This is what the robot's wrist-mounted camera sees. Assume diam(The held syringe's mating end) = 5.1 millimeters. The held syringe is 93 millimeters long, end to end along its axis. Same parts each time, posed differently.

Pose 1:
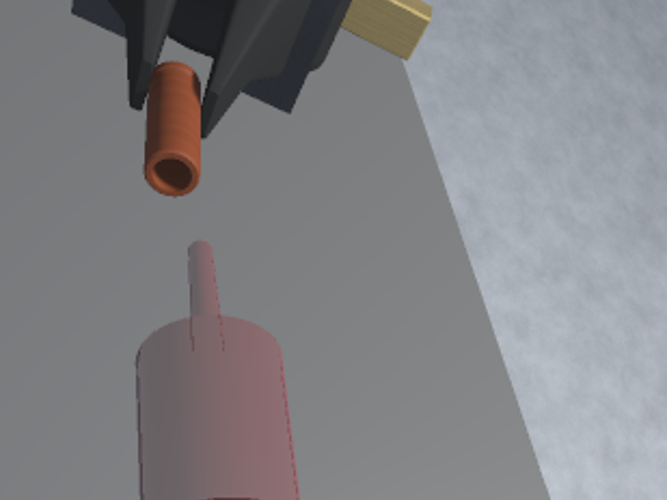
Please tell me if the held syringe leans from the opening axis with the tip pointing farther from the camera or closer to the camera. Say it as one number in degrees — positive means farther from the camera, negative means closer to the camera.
1
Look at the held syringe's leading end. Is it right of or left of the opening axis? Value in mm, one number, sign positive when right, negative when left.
5.2
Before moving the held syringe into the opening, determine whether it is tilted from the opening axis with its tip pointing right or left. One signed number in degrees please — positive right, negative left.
-4

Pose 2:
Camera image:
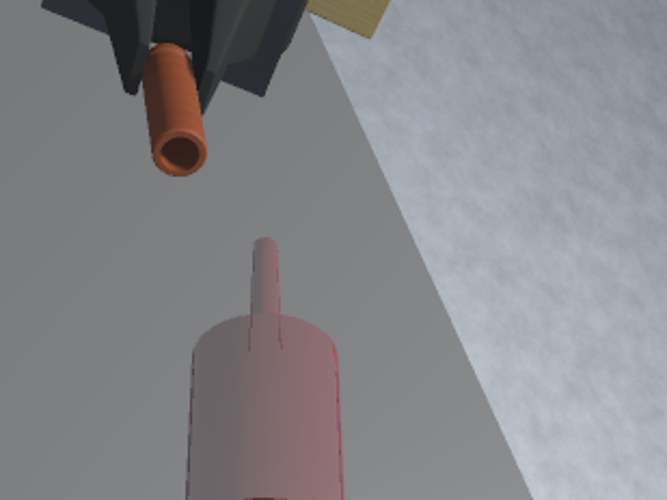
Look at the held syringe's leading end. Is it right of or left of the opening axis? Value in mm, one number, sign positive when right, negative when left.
11.9
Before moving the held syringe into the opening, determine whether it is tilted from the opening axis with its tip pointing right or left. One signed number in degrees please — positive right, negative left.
9

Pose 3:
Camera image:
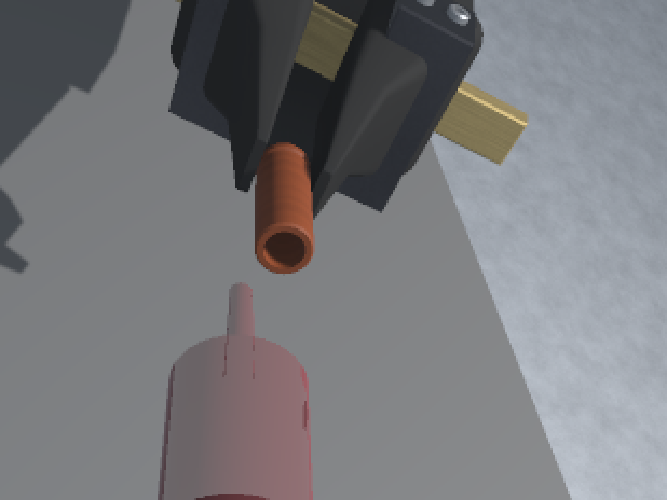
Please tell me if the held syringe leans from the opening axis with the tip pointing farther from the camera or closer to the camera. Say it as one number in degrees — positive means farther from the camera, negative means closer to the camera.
0
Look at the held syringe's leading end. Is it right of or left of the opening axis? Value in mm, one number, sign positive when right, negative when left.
-7.5
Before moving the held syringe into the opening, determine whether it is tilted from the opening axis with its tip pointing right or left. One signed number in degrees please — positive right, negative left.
0

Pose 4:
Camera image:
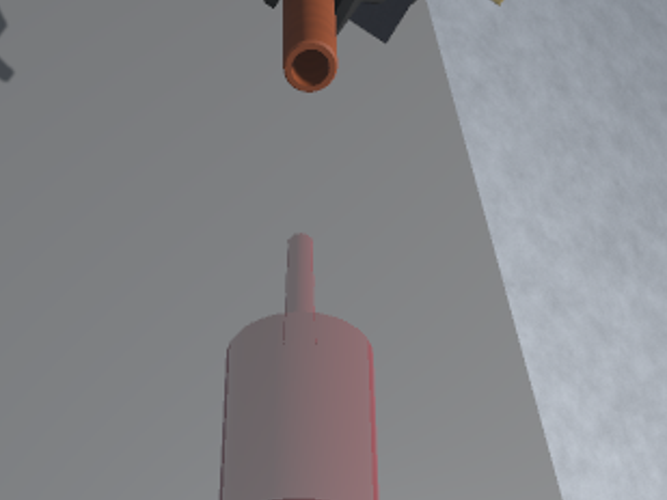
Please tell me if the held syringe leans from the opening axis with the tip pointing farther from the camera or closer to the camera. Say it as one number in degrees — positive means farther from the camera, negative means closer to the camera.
-1
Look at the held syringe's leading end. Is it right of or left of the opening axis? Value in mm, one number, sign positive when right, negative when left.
-2.6
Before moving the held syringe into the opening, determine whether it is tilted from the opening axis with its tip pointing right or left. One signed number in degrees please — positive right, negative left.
1

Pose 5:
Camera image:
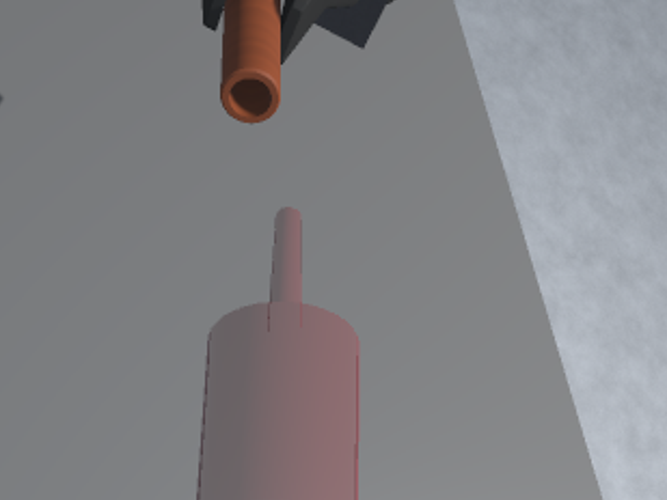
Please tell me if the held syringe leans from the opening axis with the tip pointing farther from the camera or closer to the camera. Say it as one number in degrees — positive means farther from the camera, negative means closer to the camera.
-5
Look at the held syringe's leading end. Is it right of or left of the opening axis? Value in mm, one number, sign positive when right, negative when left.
6.5
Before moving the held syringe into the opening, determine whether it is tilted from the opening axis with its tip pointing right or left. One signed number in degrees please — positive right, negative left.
2

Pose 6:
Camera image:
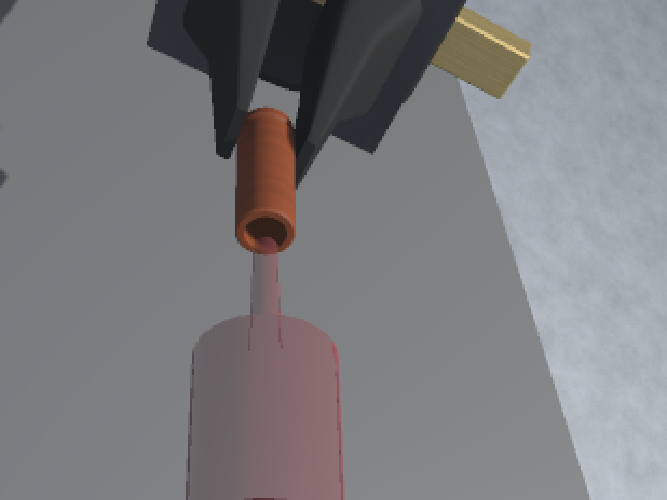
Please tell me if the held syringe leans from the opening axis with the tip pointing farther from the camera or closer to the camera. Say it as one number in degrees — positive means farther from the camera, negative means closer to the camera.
0
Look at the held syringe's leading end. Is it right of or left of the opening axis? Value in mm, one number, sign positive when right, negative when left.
0.0
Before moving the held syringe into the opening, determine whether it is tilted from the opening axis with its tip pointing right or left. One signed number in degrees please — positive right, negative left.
0

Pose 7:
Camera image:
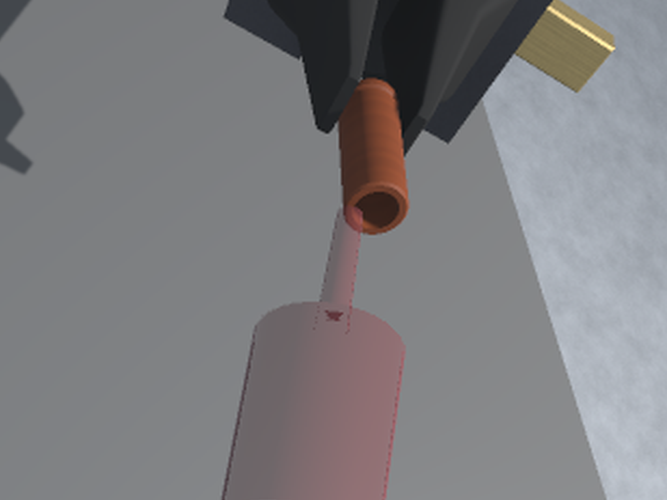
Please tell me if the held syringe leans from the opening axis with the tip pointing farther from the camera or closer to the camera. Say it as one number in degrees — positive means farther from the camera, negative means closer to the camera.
-7
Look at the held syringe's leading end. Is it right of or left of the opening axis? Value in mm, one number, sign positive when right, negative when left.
-4.1
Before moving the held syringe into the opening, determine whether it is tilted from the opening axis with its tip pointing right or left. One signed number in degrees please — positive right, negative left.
11
